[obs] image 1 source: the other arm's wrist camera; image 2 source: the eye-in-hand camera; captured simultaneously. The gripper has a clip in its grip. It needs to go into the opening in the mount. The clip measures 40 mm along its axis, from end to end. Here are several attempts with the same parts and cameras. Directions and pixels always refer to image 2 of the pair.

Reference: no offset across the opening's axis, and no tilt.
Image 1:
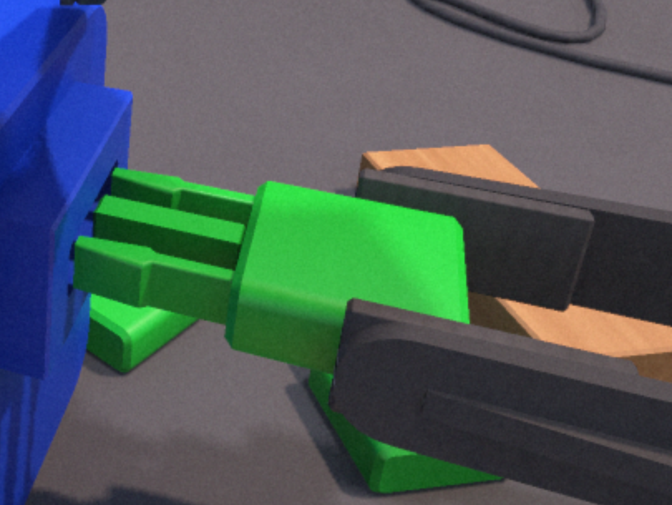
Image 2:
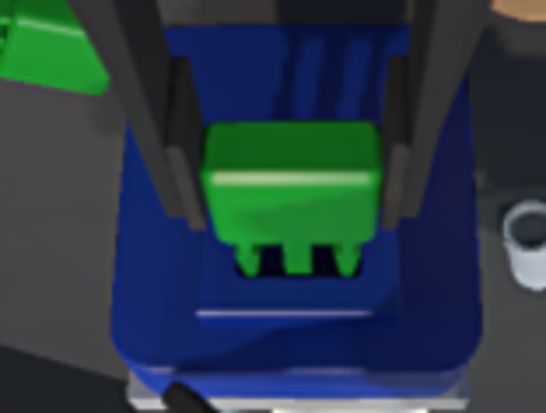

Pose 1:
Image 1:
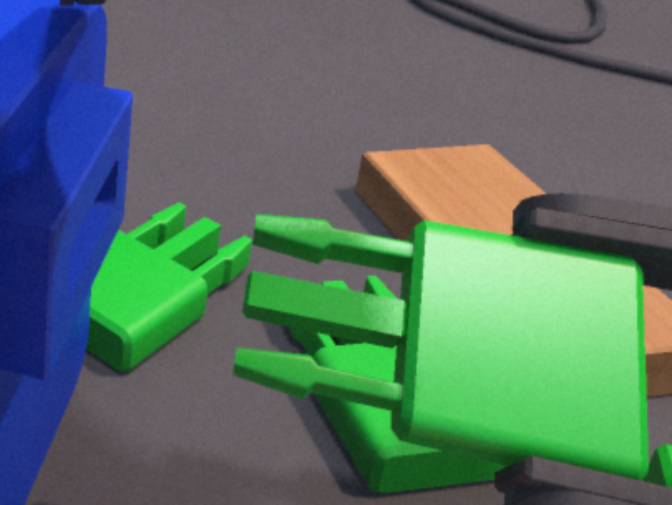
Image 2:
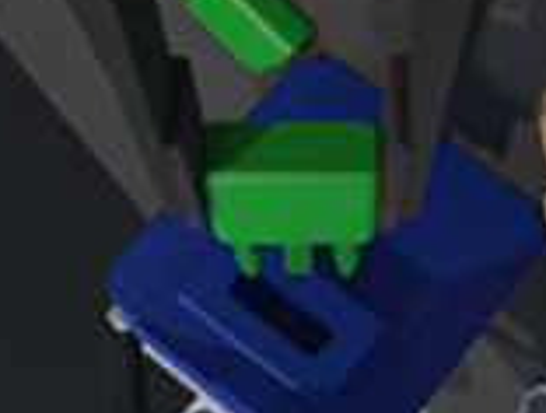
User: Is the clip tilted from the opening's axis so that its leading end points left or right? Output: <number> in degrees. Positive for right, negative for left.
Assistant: +2
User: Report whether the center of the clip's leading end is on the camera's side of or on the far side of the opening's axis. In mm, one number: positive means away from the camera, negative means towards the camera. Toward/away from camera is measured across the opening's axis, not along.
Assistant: +4
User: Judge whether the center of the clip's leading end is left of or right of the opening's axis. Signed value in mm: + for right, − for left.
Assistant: +3
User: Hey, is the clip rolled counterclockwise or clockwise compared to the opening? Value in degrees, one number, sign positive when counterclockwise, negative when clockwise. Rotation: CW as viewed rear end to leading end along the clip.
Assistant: +38

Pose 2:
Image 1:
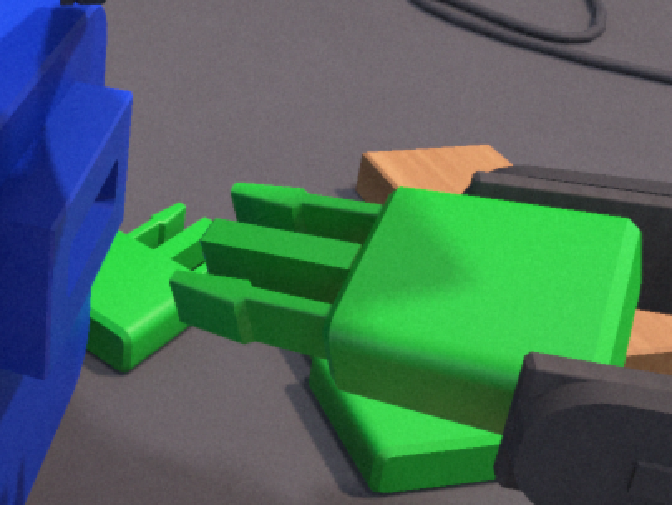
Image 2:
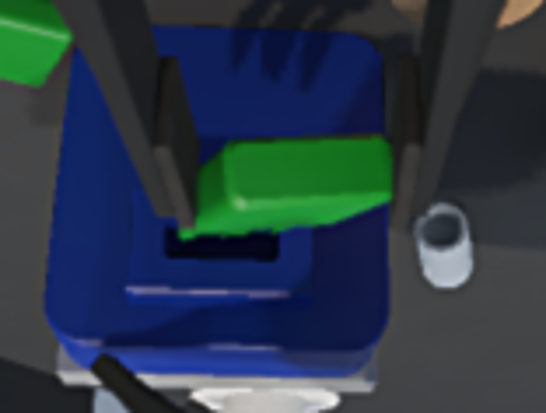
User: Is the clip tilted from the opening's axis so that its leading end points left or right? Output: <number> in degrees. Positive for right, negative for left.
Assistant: -16
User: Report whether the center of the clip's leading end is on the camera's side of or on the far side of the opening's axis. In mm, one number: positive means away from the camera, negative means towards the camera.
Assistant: -1
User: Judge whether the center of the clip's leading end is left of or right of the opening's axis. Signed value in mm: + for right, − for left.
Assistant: +1
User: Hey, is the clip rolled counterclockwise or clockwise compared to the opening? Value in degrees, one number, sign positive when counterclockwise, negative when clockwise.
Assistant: +10

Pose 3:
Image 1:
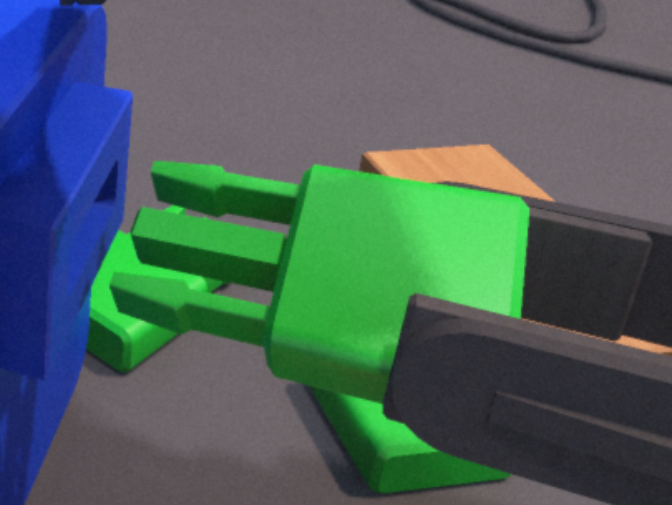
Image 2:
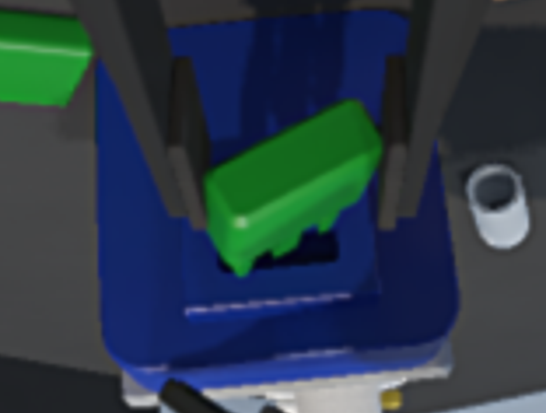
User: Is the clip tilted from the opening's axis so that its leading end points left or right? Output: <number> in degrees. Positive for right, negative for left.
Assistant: -6
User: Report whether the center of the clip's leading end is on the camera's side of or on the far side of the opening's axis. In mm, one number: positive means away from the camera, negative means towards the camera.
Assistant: 0
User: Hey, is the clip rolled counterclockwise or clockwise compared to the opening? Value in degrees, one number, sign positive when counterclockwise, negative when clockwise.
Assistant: +25

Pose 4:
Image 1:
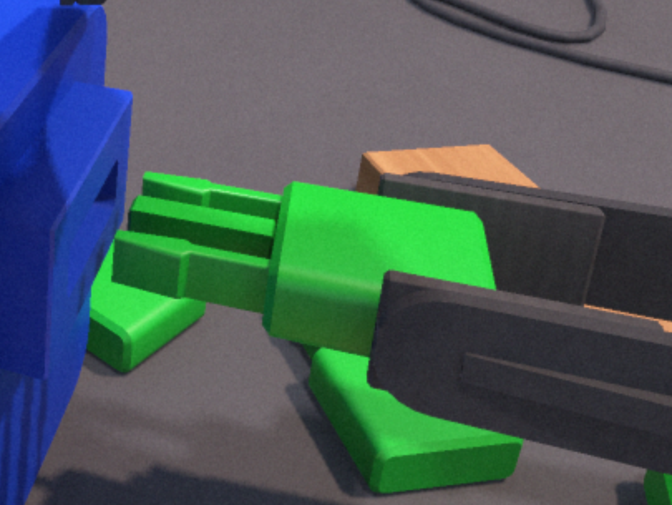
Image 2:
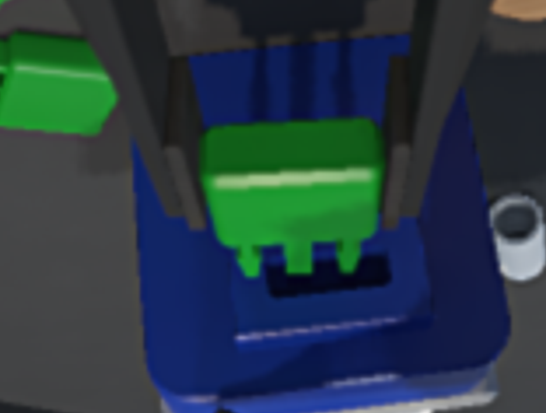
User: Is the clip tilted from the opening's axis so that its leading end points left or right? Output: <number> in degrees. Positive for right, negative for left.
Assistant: +1
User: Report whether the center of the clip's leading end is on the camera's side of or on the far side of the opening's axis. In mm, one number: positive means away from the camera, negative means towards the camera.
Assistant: +1
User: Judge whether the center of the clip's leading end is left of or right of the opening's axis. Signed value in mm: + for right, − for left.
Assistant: -5
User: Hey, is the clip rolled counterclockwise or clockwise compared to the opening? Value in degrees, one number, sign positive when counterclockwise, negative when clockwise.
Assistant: -4

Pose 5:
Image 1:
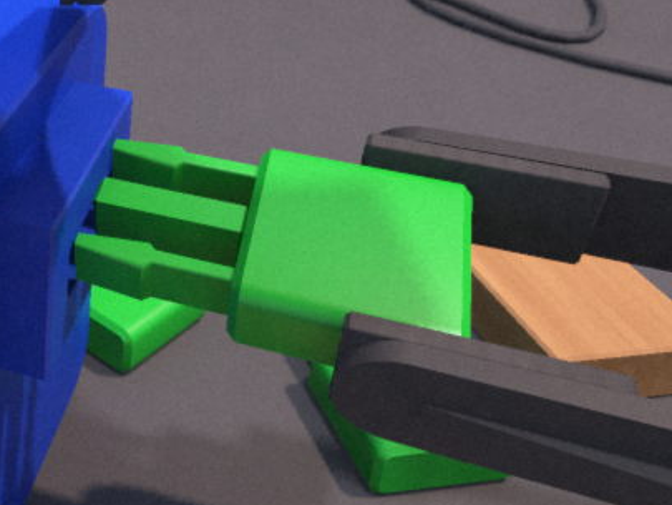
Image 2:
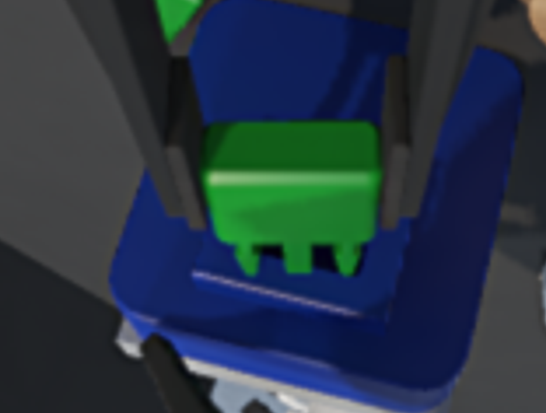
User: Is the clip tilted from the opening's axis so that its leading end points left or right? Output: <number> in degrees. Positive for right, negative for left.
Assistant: 0
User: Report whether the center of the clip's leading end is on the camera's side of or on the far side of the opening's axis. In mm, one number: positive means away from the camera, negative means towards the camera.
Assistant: -2
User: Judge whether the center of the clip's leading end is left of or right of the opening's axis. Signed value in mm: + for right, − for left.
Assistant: -1
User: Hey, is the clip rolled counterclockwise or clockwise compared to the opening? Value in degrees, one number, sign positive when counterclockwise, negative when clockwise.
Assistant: +15
